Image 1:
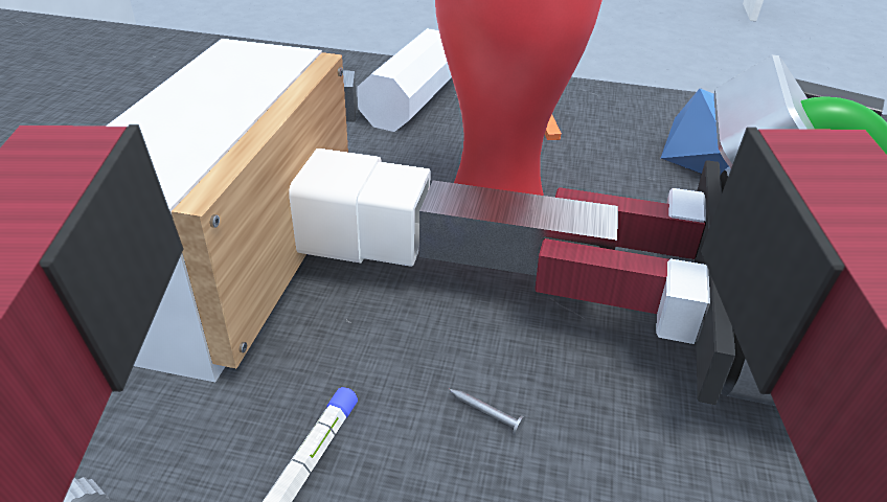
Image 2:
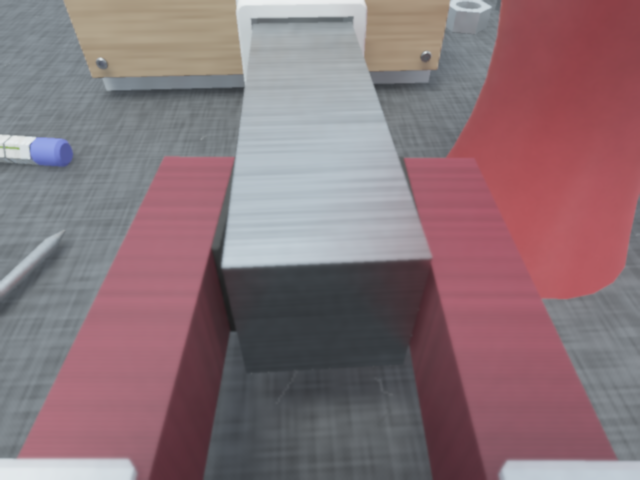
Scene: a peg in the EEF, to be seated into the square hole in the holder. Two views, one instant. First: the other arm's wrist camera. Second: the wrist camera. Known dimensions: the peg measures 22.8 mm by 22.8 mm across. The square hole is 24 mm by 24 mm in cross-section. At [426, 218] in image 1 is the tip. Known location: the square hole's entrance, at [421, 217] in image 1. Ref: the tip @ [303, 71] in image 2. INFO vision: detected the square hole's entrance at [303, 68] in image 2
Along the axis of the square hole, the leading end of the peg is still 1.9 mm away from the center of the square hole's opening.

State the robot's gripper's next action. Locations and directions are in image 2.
It's lined up and straight, so slide it straight in.
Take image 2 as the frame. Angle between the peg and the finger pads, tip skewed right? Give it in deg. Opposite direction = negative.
-3.9
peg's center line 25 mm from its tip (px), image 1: [486, 227]
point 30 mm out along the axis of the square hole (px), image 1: [493, 228]
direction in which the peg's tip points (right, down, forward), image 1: [-0.98, -0.15, 0.15]
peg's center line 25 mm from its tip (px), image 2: [308, 122]
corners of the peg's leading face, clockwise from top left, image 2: [252, 23], [351, 22], [347, 112], [261, 114]
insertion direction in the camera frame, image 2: [-0.07, -0.71, 0.71]
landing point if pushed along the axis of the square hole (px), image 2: [303, 68]
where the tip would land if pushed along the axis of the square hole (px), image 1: [421, 217]
